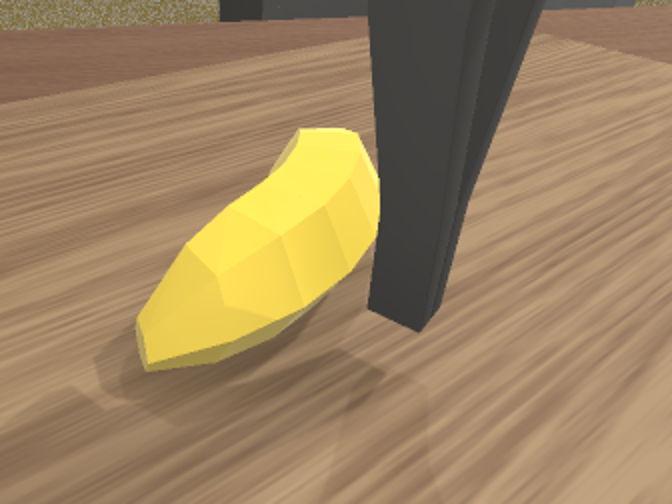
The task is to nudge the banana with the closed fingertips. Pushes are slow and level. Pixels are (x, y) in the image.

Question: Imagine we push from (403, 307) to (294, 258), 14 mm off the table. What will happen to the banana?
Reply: It slides, and turns clockwise by about 15° (seen from above).
